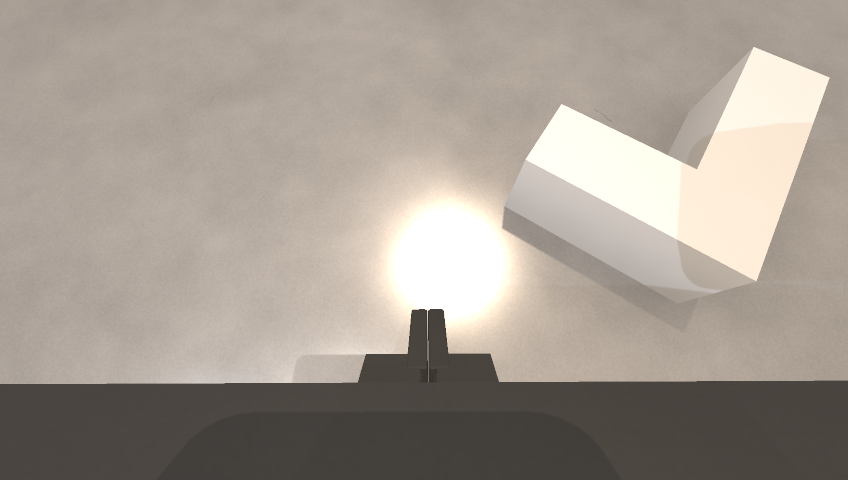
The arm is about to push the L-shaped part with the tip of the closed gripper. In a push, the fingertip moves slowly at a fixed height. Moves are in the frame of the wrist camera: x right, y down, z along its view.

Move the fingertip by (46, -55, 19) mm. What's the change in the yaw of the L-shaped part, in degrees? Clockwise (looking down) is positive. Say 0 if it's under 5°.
18

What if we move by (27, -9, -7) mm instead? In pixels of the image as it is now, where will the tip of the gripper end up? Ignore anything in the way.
(520, 306)

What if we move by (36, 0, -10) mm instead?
(555, 341)
